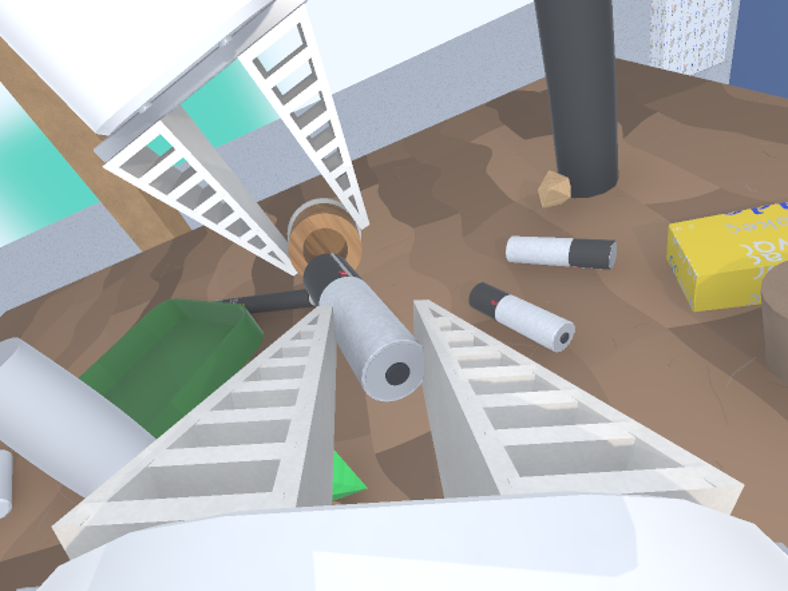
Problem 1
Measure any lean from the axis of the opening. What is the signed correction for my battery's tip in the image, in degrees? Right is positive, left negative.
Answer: 14°
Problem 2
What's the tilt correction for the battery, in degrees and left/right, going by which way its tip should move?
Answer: 14° right
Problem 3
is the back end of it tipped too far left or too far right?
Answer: right
